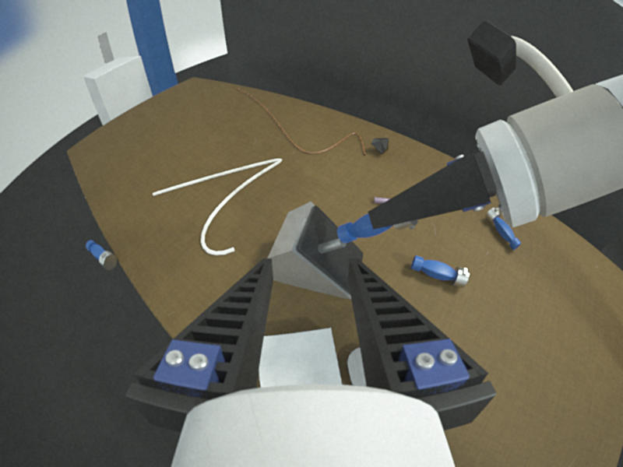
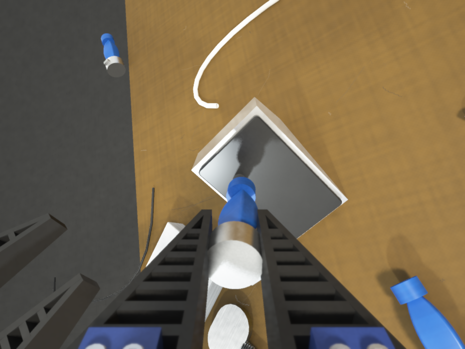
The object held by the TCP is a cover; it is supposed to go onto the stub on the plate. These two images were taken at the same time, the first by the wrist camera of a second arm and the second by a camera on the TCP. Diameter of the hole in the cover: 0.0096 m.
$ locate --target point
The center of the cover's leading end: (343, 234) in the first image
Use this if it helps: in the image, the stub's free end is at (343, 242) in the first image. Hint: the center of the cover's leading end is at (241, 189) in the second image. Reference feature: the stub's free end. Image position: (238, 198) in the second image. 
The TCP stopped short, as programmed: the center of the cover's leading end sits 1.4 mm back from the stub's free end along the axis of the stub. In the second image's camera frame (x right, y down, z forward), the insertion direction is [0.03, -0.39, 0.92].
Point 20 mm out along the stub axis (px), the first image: (361, 236)
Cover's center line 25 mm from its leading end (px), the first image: (366, 226)
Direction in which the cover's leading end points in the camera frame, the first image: [-0.67, 0.27, 0.69]
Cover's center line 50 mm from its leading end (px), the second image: (236, 239)
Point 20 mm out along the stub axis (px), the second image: (238, 215)
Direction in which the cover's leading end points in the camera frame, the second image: [0.08, -0.38, 0.92]
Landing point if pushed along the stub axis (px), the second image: (241, 188)
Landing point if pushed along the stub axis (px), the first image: (342, 234)

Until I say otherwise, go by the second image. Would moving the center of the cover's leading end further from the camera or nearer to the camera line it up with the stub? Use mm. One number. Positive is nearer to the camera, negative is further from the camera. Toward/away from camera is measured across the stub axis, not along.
-6

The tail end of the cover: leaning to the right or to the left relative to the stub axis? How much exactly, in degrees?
Left, 2.8°

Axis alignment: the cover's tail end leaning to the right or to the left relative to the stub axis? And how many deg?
Left, 2.8°

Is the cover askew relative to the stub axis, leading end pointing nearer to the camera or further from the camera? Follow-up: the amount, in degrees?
Further, 0.5°
